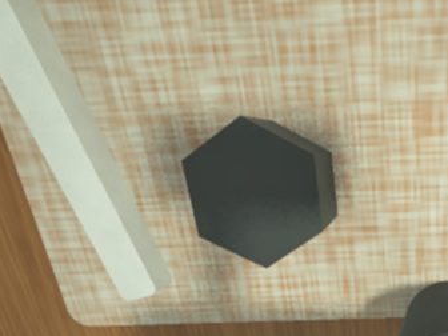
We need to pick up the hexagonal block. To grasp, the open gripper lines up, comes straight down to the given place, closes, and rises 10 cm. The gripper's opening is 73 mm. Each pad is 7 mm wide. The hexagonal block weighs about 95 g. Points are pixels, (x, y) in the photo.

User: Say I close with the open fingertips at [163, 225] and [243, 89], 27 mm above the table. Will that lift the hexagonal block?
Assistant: No.
